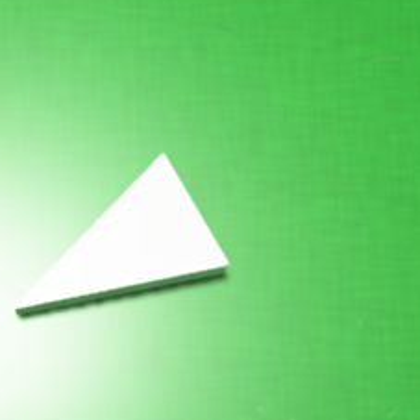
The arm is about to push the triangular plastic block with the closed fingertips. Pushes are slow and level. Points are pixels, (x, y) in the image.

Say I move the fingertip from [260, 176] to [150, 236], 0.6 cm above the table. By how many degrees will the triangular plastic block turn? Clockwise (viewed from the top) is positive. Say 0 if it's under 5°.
0

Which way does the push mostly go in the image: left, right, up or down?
left
